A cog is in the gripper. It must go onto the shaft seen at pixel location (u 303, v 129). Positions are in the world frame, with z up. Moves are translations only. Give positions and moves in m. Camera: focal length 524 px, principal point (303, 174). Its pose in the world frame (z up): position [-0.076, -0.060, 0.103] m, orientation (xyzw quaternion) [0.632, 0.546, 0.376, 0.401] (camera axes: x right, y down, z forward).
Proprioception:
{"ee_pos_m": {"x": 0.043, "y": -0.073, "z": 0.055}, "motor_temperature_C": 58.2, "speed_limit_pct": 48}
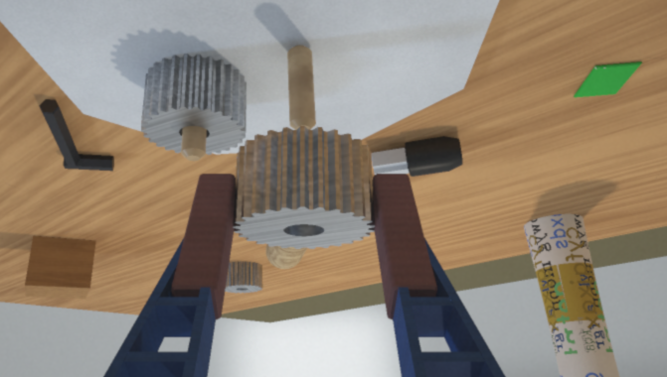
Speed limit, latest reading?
48%

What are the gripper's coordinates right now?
{"x": 0.043, "y": -0.073, "z": 0.055}

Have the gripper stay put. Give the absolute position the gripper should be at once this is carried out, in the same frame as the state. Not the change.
{"x": 0.043, "y": -0.073, "z": 0.055}
